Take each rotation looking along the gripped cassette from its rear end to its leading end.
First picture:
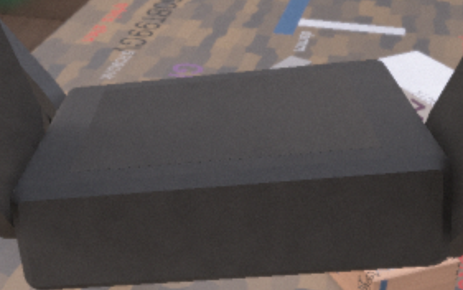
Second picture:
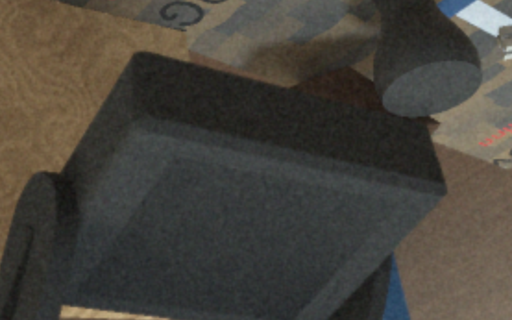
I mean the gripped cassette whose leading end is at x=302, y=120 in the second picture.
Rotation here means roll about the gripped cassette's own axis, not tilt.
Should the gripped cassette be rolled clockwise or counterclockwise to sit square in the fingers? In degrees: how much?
Clockwise, 6.6°

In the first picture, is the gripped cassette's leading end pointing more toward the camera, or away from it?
Away
